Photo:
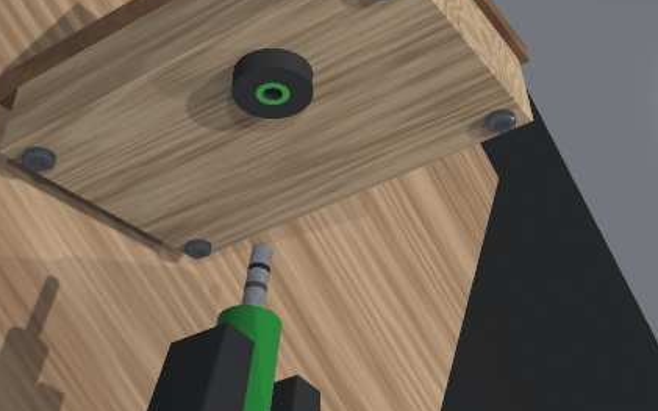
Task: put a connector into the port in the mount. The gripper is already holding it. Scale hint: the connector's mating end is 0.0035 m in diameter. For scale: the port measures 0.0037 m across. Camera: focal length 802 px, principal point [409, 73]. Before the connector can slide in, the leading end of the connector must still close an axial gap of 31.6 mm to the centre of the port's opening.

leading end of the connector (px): [262, 247]
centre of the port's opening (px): [272, 94]
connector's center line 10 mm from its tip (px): [253, 300]
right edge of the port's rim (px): [282, 94]
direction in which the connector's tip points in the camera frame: [0.00, -0.65, 0.76]
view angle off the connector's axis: 53.2 deg
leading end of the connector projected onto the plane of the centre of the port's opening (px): [267, 98]
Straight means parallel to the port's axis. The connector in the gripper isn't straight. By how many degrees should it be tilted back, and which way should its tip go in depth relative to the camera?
7.5°, tip toward the camera
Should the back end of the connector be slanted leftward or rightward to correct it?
It should be slanted rightward.
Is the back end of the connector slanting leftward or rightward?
It slants leftward.
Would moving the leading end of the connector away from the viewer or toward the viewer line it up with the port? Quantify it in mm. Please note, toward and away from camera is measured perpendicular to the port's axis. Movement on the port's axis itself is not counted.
1.4 mm toward
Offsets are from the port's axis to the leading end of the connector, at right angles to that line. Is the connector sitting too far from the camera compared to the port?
Yes
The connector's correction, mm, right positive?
0.9 mm
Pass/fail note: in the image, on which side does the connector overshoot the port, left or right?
Left
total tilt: 9.9 deg
